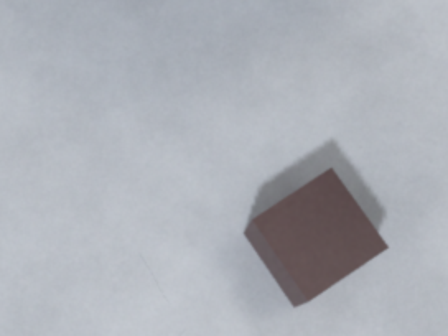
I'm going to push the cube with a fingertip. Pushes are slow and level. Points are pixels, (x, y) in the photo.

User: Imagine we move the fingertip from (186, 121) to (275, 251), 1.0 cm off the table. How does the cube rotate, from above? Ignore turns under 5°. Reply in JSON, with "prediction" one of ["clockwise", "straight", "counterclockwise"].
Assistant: {"prediction": "counterclockwise"}
